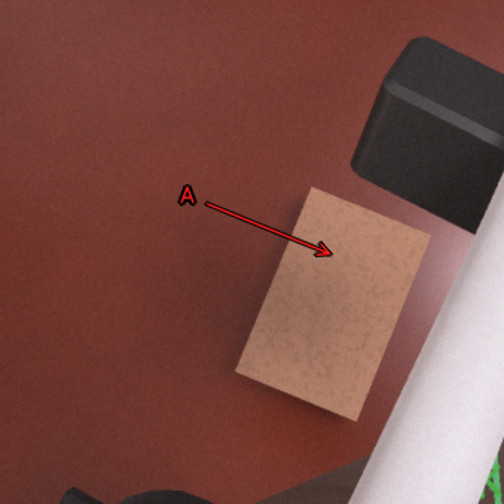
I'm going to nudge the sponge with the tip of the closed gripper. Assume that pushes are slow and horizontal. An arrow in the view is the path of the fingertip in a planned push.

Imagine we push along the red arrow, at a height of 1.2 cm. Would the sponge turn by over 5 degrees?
Yes.
